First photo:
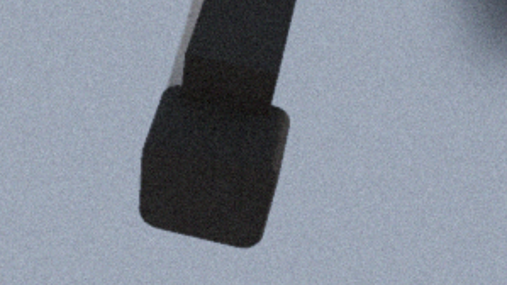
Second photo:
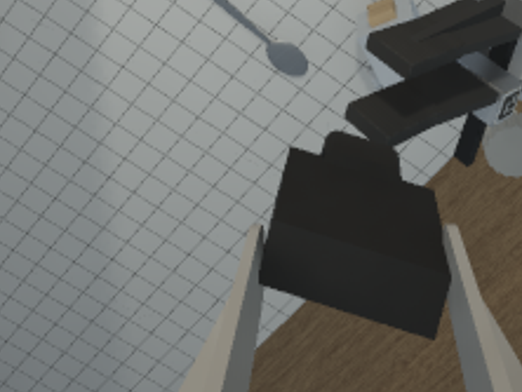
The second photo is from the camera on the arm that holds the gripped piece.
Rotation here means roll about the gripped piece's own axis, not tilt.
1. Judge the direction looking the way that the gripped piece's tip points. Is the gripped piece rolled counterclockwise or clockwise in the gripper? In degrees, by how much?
17° clockwise
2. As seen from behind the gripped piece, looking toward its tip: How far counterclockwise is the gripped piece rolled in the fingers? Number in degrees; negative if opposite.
-17
